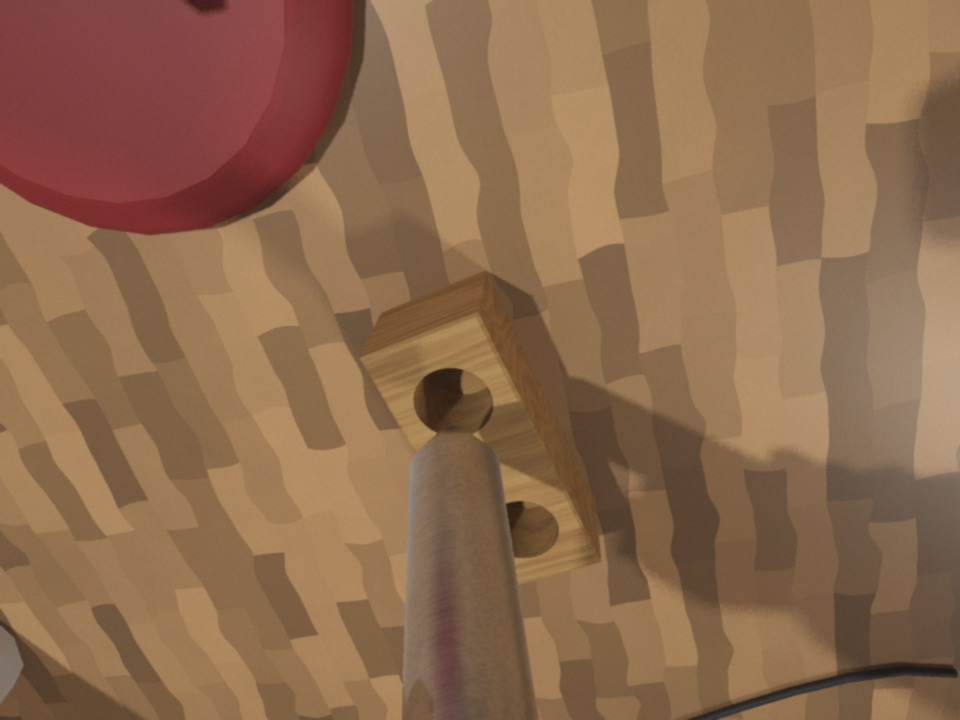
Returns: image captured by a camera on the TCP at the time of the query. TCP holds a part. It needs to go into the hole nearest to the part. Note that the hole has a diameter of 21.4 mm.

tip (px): x=453, y=441
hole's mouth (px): x=453, y=403
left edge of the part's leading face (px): x=434, y=439
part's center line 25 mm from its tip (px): x=457, y=508
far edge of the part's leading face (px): x=449, y=456
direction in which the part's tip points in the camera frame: [-0.07, -0.47, 0.88]
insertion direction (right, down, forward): [0.08, -0.47, 0.88]
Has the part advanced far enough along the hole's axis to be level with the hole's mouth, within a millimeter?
no
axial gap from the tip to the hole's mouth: 17.2 mm
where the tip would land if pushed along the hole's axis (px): x=460, y=404
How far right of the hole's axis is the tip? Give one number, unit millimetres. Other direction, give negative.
2.0
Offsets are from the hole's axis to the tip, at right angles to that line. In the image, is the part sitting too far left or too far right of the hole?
Right
